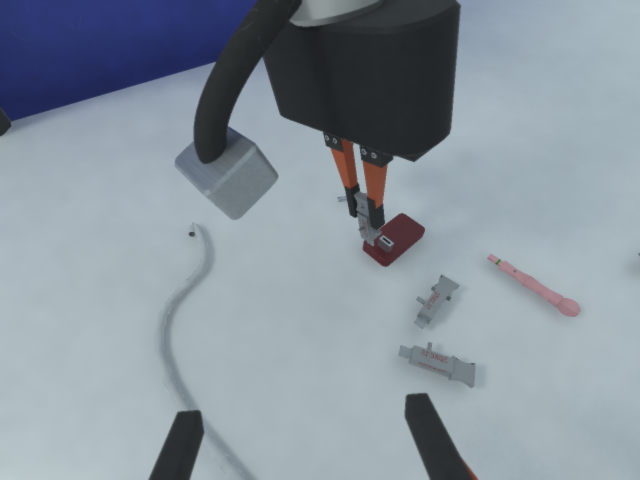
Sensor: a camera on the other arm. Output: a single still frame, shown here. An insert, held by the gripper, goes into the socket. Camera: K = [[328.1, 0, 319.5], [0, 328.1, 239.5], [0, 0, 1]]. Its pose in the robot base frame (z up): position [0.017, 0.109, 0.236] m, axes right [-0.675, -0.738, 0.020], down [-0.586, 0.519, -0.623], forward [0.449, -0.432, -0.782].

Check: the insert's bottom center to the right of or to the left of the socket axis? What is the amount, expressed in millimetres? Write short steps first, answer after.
Bottom at (370, 243), socket at (386, 240)
Gap along the axis ≈ 1.9 mm
Pushed straight in, it lands at (370, 245)
Its miss has a component of 14.7 px to the left
Scale that way ≈ 1.2 px/mm
Offset = 14.7 / 1.2 = 12.2 mm
Final answer: 12.2 mm left

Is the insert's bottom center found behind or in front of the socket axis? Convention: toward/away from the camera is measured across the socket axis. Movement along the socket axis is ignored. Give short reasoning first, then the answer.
Bottom at (370, 243), socket at (386, 240)
Gap along the axis ≈ 1.9 mm
Pushed straight in, it lands at (370, 245)
Its miss has a component of 8.2 px toward the viewer
Scale that way ≈ 0.91 px/mm
Offset = 8.2 / 0.91 = 9.0 mm
Final answer: in front

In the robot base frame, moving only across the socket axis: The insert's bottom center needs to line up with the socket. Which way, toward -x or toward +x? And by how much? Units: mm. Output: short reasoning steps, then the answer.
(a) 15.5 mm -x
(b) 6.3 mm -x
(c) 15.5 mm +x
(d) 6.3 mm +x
Move to the right ≈ 12.3 mm, along [-0.87, -0.50, 0.00]
Move away from the viewer ≈ 8.9 mm, along [0.50, -0.87, 0.00]
x: 12.3 × -0.87 + 8.9 × 0.5 = -6.3 mm
Final answer: b

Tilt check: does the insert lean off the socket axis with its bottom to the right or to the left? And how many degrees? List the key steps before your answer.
Bottom at (370, 243)
50 mm back along its center line: (363, 196)
If it were straight, that would be at (380, 201)
The difference has a component of 17.1 px to the left
At about 1.39 px/mm, that's 17.1 / 1.39 = 12.3 mm
Its tail end leans asin(12.3 / 50) = 14° that way, so its bottom points to the right
Final answer: 14° right

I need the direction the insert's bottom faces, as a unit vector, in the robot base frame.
[-0.23, -0.09, -0.97]

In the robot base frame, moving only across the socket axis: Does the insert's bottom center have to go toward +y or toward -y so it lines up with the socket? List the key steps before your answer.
Move to the right ≈ 12.3 mm, along [-0.87, -0.50, 0.00]
Move away from the viewer ≈ 8.9 mm, along [0.50, -0.87, 0.00]
y: 12.3 × -0.5 + 8.9 × -0.87 = -13.9 mm
Final answer: -y

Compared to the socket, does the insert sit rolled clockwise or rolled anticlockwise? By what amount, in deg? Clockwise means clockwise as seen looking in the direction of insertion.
Can't tell exactly from this view: somewhere between 27° clockwise and 7° anticlockwise. I'd look again from closer, or from another side.

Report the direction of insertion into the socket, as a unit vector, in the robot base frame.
[0.00, 0.00, -1.00]

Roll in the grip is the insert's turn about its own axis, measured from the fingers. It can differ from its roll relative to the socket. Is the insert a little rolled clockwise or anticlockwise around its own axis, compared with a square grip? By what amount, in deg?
Hard to tell from this view: somewhere between 7° clockwise and 27° anticlockwise. A closer look or another angle would help.

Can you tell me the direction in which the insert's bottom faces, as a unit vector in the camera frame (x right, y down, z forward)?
[0.20, 0.69, 0.69]

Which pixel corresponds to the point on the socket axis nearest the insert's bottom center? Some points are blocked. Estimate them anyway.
(386, 239)
